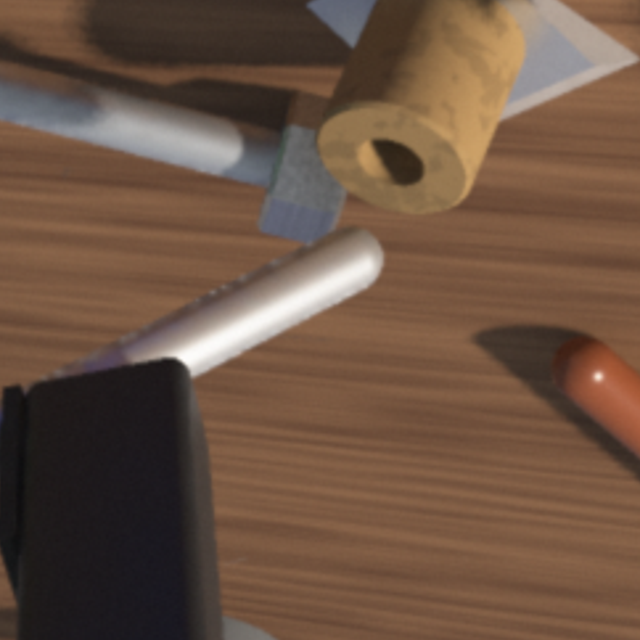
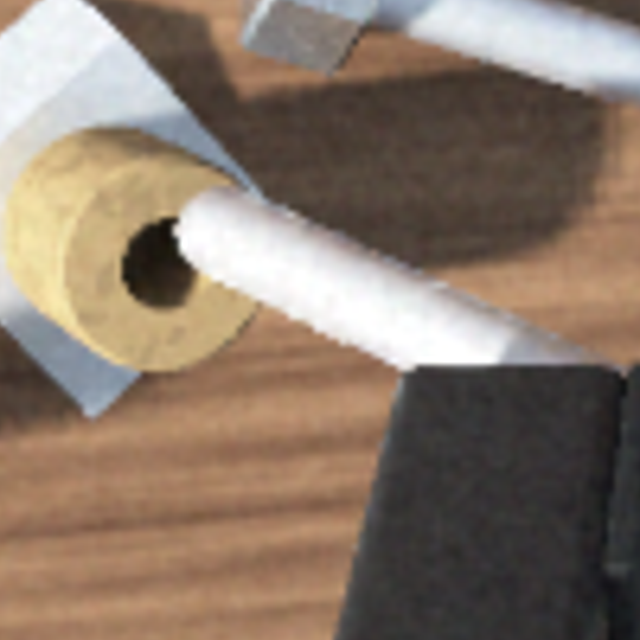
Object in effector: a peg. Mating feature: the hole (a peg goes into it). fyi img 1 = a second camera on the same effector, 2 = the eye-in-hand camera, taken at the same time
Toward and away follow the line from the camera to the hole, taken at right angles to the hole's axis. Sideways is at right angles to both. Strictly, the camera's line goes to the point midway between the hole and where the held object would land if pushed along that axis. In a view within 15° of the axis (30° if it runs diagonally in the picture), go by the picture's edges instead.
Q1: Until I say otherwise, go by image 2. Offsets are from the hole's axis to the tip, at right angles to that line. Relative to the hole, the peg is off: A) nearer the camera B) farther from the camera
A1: A
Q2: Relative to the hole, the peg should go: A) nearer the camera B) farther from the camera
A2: B
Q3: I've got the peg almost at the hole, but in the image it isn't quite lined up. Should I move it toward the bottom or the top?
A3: bottom
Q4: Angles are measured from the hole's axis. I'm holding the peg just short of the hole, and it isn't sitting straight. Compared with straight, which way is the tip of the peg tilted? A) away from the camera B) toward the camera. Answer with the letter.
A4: B
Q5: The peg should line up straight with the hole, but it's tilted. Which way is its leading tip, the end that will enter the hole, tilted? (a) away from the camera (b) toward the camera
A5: b
